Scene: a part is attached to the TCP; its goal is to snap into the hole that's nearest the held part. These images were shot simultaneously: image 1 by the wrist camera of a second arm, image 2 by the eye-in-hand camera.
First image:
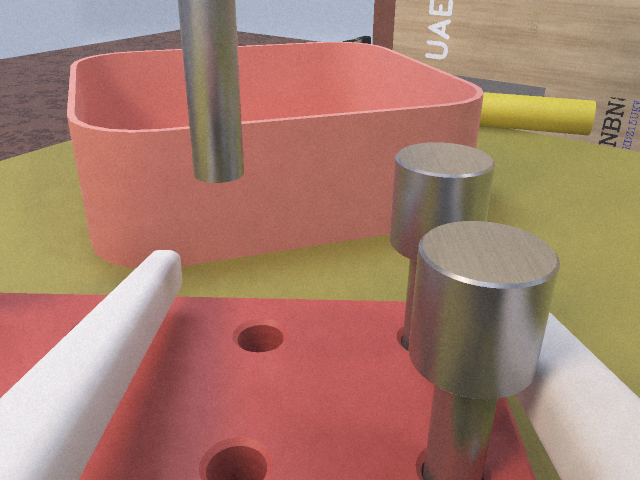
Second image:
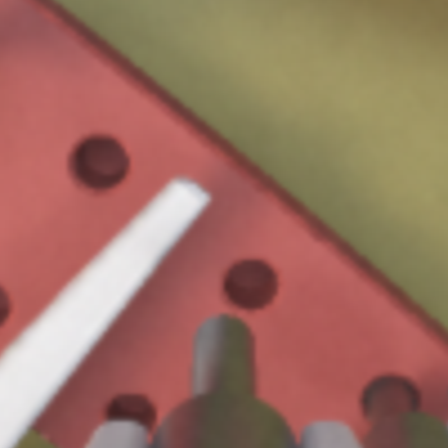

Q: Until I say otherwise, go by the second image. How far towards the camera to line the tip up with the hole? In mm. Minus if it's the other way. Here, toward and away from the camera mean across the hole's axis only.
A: -4.7

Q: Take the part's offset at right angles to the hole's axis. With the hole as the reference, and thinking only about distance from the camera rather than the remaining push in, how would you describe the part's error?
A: Closer to the camera than the target

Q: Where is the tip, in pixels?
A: (224, 343)

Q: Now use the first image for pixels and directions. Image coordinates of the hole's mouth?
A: (260, 334)

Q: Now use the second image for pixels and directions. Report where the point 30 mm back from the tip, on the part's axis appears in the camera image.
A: (224, 417)

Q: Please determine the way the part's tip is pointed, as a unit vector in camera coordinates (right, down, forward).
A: [0.00, -0.42, 0.91]

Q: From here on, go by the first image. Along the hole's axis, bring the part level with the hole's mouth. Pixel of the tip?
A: (230, 335)

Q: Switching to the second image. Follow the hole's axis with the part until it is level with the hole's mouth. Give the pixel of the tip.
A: (224, 266)

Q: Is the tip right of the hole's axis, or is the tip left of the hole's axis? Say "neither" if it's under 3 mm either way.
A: Left

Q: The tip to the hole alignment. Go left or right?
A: Right

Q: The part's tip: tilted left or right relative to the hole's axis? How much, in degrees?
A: 0°

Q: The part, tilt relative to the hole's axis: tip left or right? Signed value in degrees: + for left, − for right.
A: 0

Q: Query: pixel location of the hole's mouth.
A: (251, 286)

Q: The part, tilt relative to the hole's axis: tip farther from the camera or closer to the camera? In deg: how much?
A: 0°

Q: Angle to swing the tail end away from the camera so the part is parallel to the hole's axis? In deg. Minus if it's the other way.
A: 0

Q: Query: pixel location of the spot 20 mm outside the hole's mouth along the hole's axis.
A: (254, 319)

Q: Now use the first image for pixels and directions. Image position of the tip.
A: (219, 173)

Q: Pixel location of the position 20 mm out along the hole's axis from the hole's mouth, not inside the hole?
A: (257, 266)

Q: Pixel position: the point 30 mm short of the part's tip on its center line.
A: (208, 29)

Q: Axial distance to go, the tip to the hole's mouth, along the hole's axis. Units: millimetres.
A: 43.4 mm
